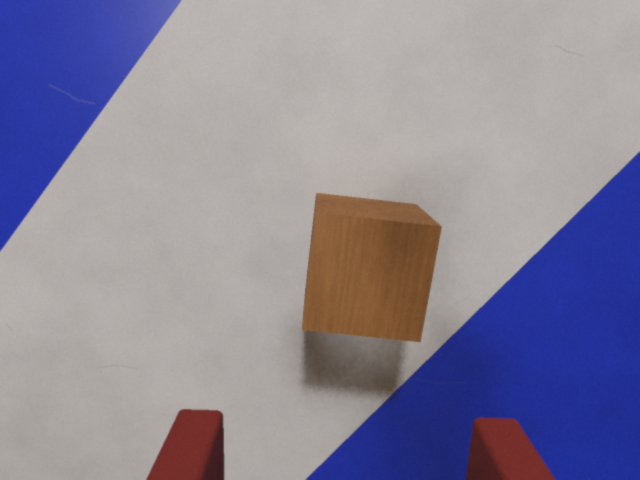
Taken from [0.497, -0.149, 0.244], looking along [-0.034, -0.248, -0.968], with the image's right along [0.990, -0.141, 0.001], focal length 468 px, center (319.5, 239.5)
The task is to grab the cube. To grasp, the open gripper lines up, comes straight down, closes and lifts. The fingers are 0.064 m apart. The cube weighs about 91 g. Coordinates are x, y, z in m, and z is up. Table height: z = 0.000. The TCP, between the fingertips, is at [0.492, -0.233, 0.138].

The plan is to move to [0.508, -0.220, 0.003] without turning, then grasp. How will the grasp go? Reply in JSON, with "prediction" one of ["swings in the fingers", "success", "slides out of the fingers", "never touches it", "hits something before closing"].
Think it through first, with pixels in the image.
Open fingertips: [299, 250] and [419, 254]
Their height above the table: 0.003 m
Way in: clear.
The fingers overlap it by 0.050 m from their tips.
Width at the pads: 0.054 m
Once gripped, the pads press on it about 5° from head-on.
Weight: about 91 g
Center of mass: [364, 261], 0.002 m horizontally from the middle of where it's gripped
The pads can hold that.
Answer: {"prediction": "success"}
